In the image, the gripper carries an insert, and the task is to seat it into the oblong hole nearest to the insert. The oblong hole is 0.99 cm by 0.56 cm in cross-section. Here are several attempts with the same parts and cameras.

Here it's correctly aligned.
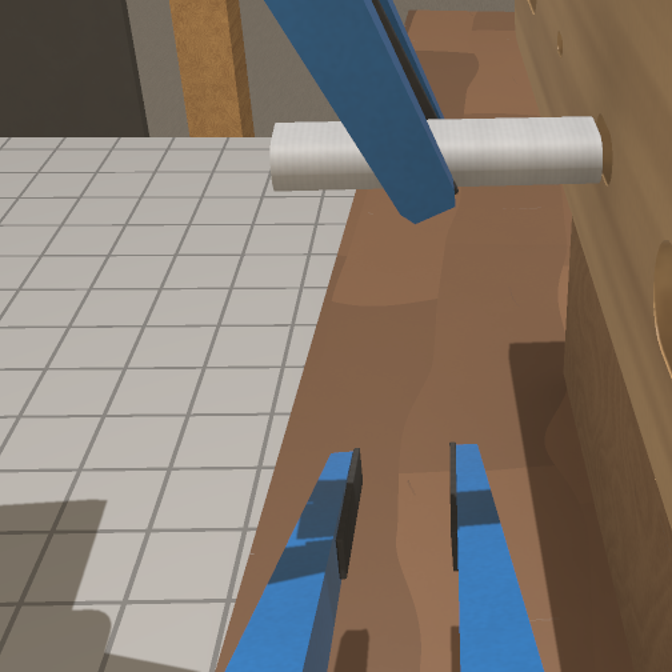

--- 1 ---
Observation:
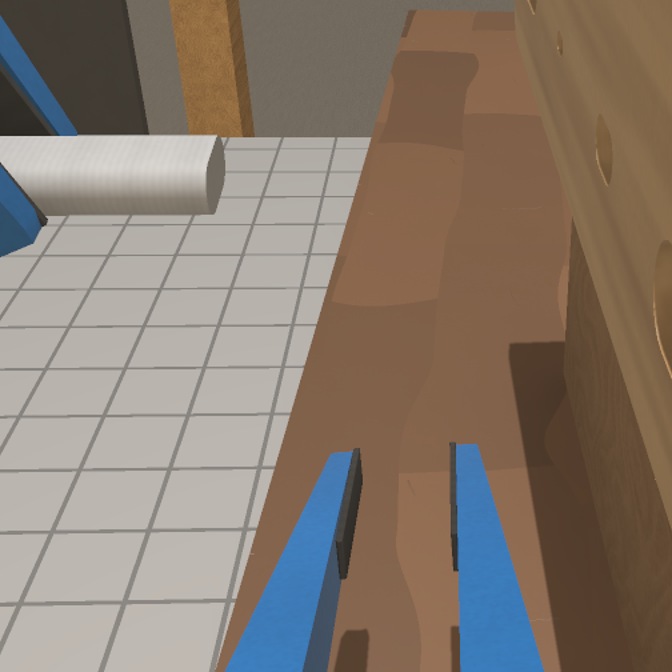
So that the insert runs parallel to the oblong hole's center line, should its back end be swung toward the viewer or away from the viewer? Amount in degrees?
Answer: toward, 2°
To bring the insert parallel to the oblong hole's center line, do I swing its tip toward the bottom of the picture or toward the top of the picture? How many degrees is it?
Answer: up, 1°
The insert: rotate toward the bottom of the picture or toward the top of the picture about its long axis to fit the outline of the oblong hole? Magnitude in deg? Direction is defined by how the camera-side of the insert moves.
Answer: up, 6°
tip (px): (215, 174)
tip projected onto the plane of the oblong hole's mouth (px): (620, 165)

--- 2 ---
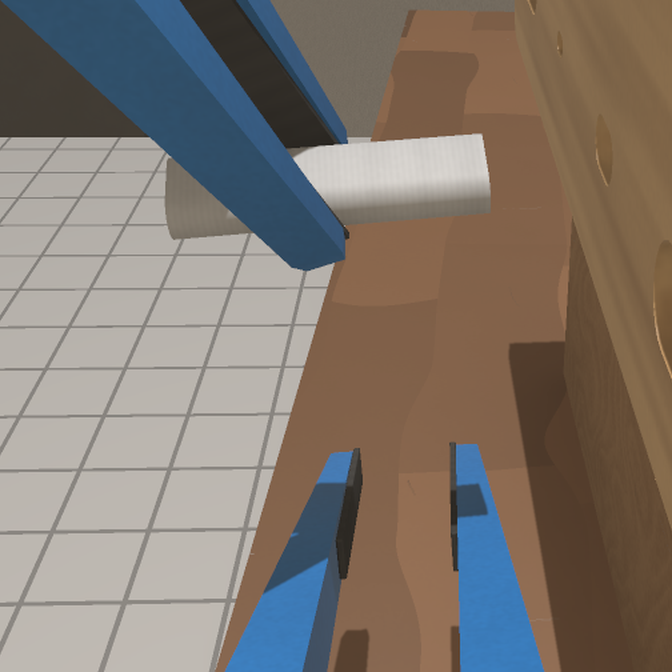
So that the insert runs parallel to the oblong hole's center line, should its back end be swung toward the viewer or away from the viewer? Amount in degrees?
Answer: away, 1°
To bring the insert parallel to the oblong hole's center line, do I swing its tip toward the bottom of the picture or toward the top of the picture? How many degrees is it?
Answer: down, 3°
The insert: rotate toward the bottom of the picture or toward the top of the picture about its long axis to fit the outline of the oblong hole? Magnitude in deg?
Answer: up, 24°
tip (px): (485, 173)
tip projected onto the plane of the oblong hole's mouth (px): (598, 170)

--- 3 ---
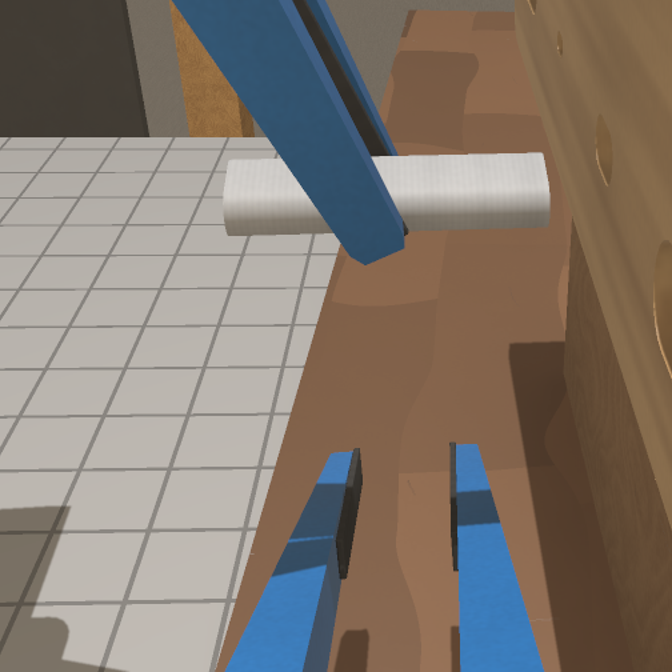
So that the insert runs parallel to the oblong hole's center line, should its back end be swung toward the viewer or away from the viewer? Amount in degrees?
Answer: 0°
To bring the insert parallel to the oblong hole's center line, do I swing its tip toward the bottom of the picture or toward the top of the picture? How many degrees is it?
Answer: 0°
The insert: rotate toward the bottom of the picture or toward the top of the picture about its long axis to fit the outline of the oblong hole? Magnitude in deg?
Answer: up, 12°
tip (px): (544, 189)
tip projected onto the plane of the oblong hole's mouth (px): (601, 188)

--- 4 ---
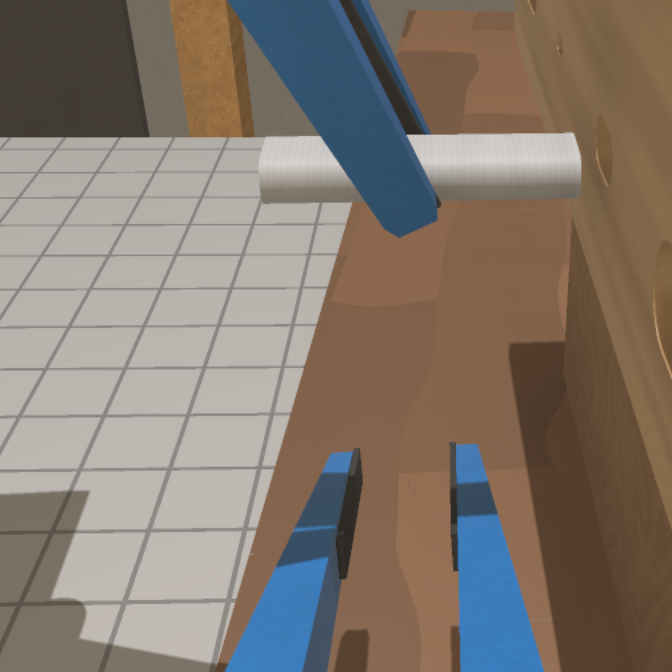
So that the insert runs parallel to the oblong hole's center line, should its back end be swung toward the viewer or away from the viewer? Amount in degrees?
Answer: toward, 1°
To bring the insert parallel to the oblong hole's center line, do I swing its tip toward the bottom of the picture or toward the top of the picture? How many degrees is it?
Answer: up, 1°
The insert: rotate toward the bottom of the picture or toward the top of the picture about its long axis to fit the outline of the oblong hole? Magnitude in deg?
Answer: 0°
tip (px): (575, 165)
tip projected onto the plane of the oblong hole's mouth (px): (598, 164)

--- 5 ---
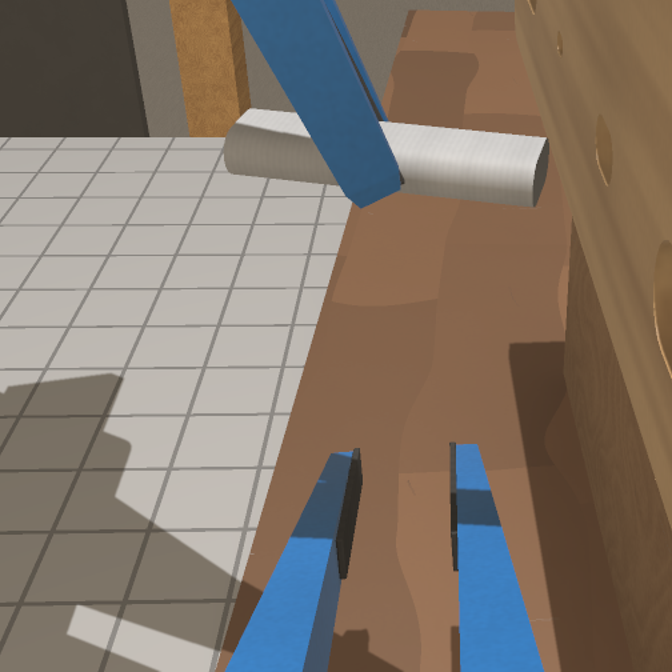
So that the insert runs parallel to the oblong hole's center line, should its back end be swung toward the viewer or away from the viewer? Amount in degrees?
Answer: toward, 16°
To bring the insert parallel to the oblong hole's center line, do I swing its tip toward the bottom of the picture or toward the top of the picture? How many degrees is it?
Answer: up, 7°
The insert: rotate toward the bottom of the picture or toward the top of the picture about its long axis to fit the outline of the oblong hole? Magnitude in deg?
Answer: up, 4°
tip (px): (541, 172)
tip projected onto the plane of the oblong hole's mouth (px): (605, 170)

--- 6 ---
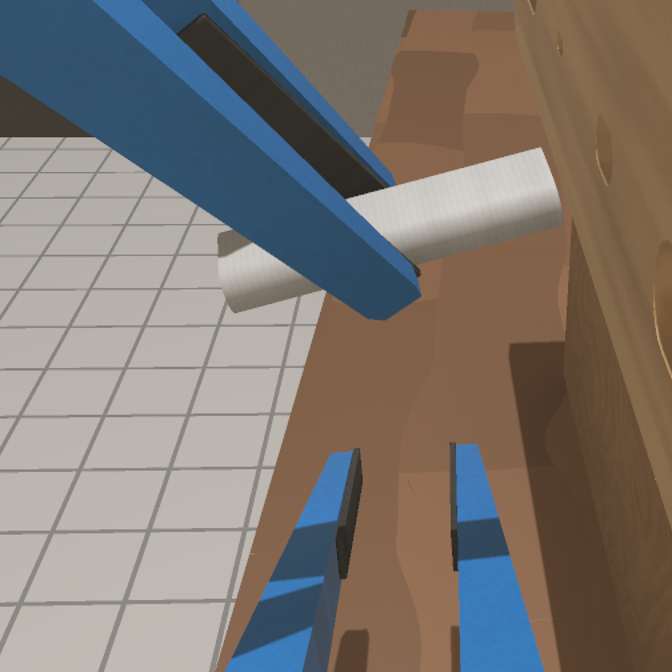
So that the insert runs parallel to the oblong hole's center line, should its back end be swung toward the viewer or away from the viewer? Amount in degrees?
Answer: toward, 2°
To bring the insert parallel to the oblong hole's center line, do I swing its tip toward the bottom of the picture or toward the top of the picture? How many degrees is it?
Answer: down, 13°
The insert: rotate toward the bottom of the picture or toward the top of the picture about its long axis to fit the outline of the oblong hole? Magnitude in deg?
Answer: up, 13°
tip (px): (551, 185)
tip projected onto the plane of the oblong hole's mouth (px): (616, 184)

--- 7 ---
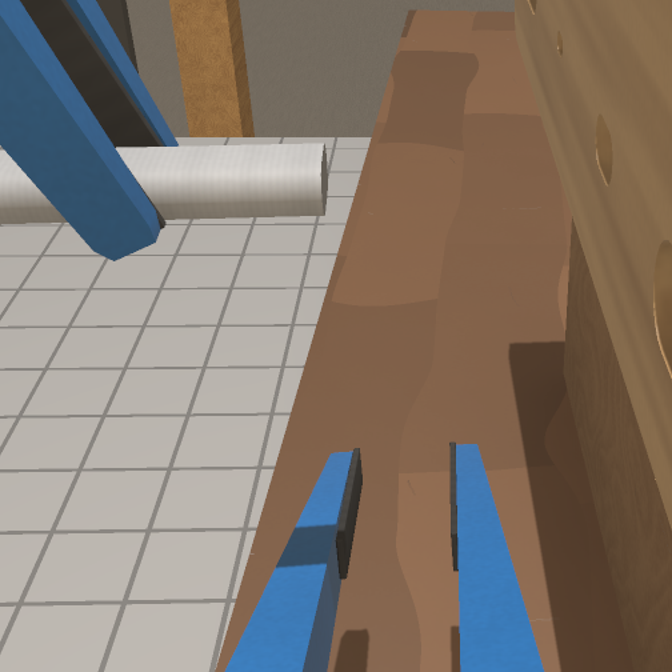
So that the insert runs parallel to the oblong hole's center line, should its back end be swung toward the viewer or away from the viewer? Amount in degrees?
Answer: 0°
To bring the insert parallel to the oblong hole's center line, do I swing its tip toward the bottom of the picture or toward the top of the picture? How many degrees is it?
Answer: 0°
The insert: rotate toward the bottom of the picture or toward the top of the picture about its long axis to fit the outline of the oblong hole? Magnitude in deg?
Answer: 0°
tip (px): (324, 179)
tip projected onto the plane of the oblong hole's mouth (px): (614, 172)
